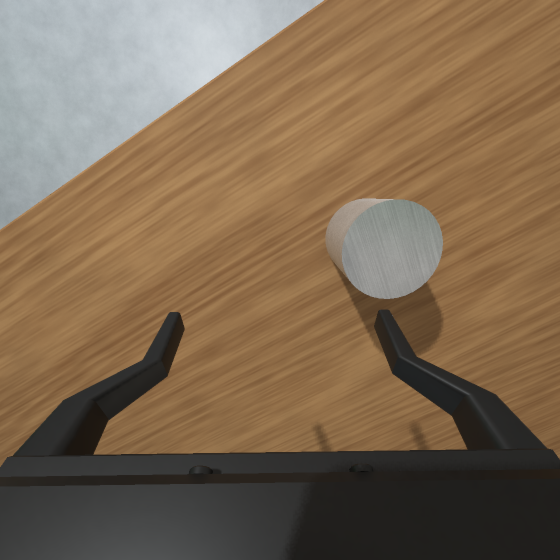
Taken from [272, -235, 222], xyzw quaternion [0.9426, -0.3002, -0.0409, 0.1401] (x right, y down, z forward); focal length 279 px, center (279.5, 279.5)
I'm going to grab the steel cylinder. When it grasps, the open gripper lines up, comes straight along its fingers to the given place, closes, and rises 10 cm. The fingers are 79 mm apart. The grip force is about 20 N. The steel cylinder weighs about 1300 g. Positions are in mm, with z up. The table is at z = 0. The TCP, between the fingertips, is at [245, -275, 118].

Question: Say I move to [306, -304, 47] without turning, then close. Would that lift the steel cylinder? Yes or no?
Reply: Yes
